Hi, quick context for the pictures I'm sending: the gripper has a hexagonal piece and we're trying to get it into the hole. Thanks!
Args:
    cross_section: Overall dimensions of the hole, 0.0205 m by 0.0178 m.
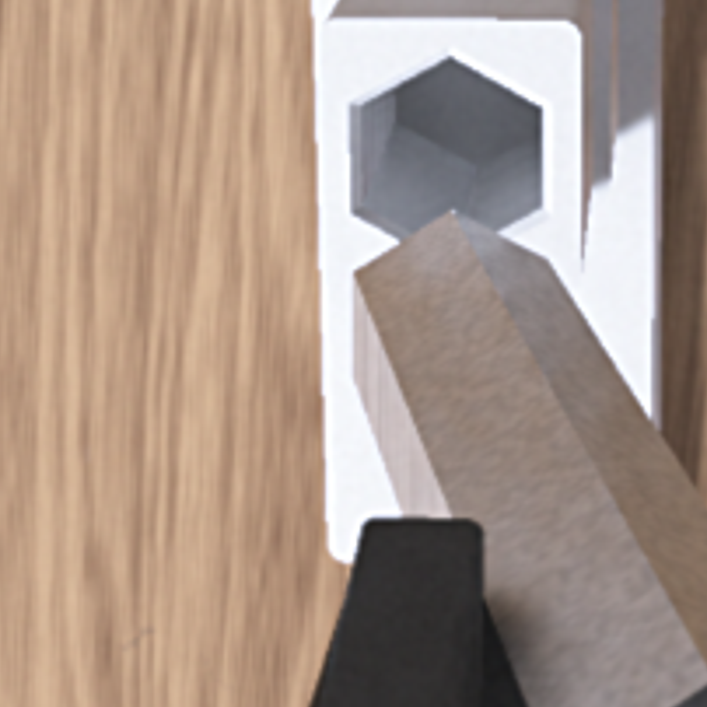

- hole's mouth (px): (451, 159)
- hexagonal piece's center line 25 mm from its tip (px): (507, 434)
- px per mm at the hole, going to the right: 10.4
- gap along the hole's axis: 0.0252 m
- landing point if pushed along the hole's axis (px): (476, 217)

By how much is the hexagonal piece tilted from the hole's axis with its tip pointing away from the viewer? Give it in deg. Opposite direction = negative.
5

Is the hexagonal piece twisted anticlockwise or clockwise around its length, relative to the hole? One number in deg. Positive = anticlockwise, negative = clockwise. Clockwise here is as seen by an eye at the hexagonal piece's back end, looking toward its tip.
-1

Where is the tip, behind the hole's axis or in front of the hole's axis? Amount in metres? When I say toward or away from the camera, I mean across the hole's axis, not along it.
behind, 0.0050 m

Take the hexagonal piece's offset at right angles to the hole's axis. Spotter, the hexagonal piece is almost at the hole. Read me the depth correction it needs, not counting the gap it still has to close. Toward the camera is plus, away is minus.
+5.0 mm

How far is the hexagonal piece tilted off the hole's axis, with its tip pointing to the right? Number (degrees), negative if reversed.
-15

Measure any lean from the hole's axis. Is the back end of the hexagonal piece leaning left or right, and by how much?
Right, 15°
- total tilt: 16 degrees
